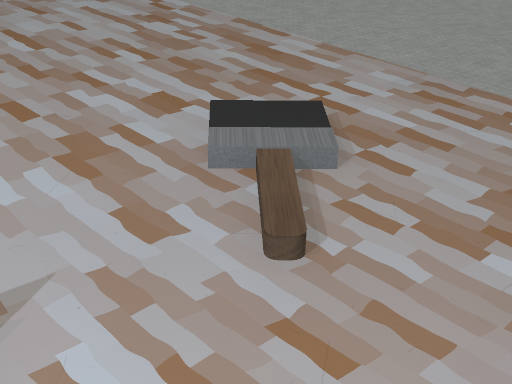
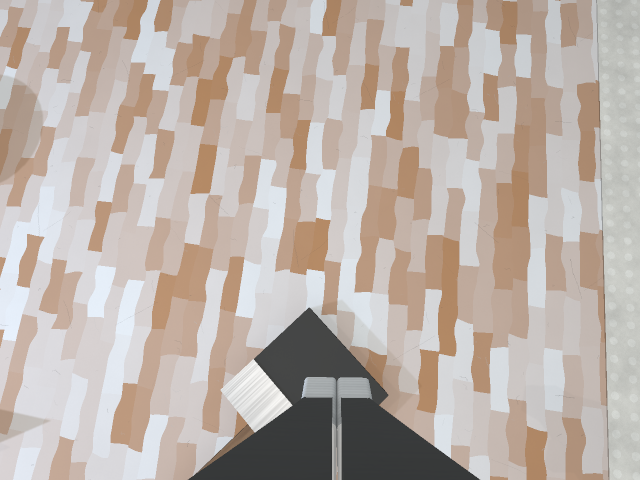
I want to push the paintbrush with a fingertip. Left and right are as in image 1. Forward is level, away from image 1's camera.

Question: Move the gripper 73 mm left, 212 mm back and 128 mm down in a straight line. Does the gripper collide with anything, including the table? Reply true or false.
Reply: false
